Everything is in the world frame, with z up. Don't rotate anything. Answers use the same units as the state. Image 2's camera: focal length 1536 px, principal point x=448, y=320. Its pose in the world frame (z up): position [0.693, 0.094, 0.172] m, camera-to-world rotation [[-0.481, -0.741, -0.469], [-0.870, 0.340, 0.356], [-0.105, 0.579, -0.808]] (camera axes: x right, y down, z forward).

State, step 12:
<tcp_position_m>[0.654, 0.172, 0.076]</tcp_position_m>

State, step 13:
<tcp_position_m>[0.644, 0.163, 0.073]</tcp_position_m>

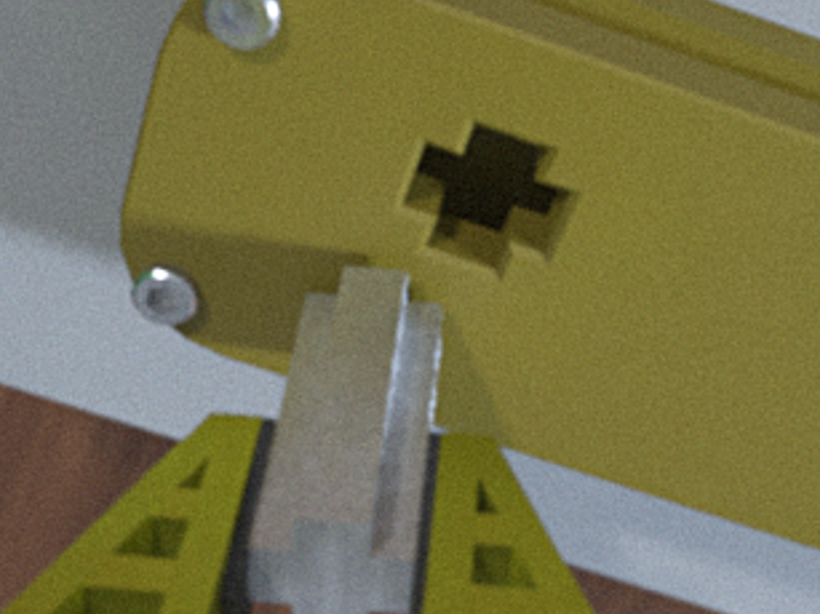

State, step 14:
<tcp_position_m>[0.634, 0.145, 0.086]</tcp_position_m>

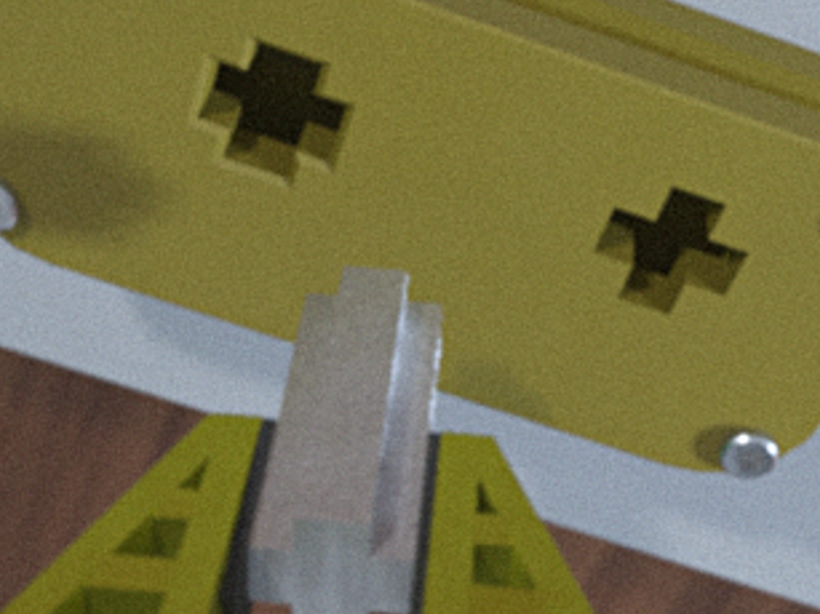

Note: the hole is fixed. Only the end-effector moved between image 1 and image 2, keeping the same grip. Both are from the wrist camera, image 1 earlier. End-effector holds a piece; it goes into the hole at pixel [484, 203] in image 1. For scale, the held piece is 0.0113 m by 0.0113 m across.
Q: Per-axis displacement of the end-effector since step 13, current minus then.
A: [-0.010, -0.018, 0.013]
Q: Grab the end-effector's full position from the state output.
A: [0.634, 0.145, 0.086]
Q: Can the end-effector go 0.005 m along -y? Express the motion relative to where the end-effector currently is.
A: [0.000, -0.005, 0.000]
